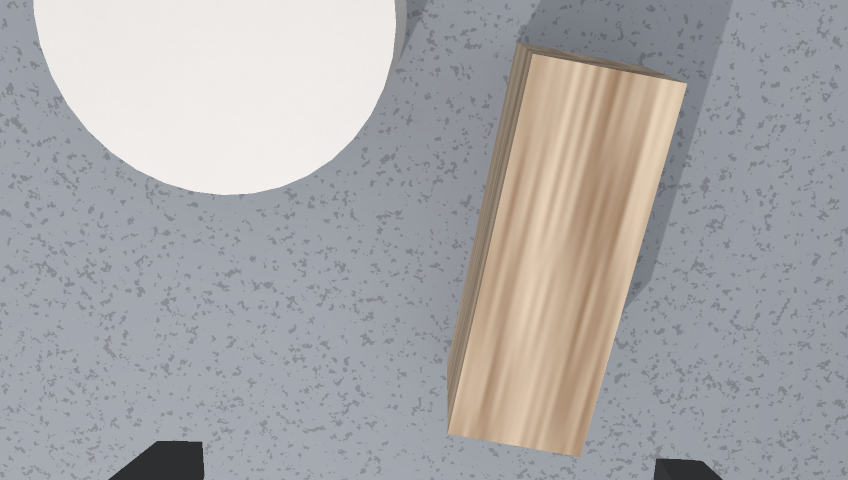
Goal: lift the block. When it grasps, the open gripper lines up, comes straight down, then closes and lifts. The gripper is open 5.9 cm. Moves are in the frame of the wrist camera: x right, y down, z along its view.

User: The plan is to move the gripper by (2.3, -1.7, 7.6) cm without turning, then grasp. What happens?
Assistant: It's held firmly, and lifts cleanly.

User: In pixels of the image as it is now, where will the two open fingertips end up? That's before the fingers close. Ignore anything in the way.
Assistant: (395, 290) and (656, 299)

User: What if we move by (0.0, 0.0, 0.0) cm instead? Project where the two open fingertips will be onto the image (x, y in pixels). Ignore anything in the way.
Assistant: (204, 458) and (654, 475)

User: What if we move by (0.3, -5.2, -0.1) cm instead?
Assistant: (227, 64) and (681, 77)

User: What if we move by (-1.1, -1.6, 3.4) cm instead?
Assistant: (193, 314) and (532, 325)

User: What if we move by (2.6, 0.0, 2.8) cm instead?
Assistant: (407, 412) and (764, 425)

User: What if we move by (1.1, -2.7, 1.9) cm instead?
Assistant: (306, 249) and (687, 262)
